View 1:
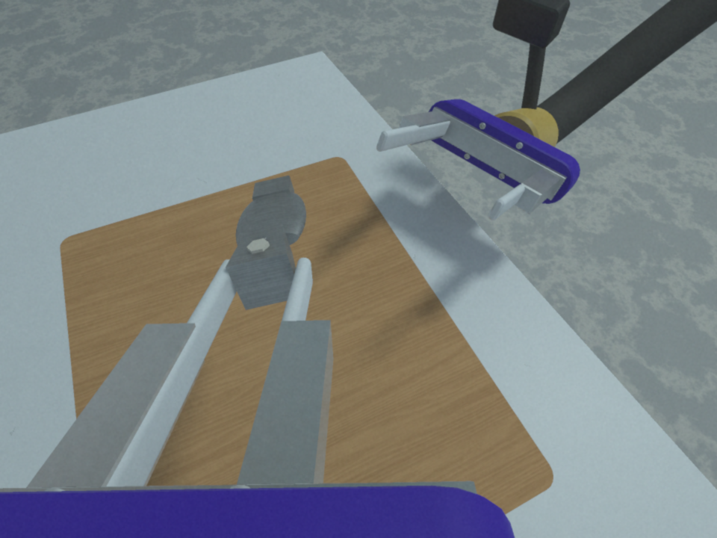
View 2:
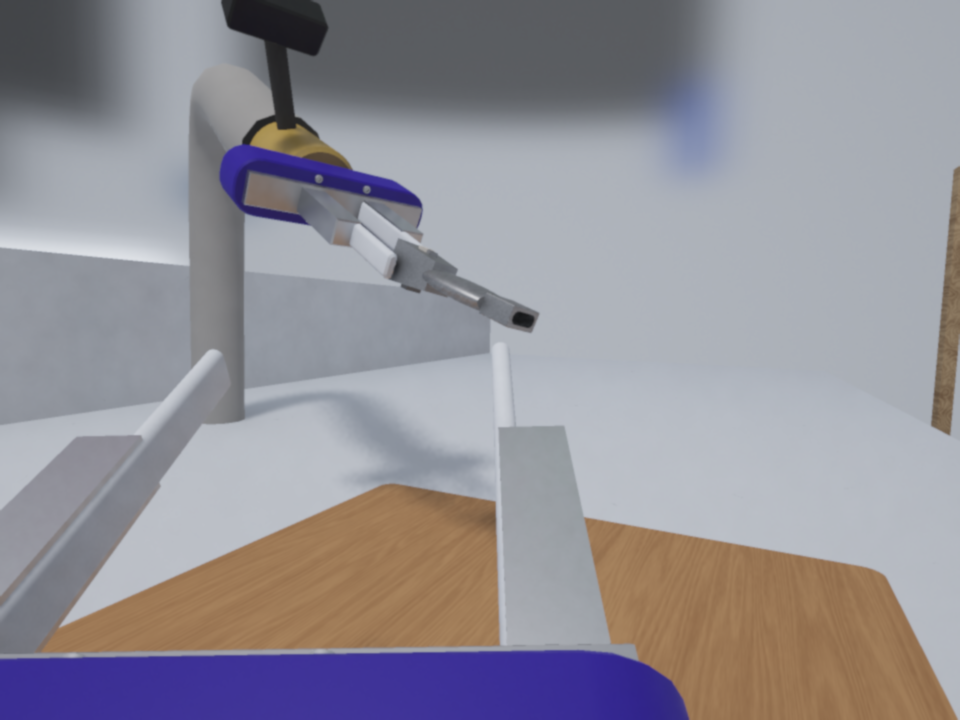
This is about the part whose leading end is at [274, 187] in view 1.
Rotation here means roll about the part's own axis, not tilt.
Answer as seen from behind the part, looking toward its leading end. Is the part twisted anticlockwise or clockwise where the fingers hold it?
Anticlockwise
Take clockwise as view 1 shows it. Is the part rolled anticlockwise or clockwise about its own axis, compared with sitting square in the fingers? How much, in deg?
Anticlockwise, 9°
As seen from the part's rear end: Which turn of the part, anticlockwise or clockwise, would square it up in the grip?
Clockwise
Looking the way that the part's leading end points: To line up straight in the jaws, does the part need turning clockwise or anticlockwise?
Clockwise
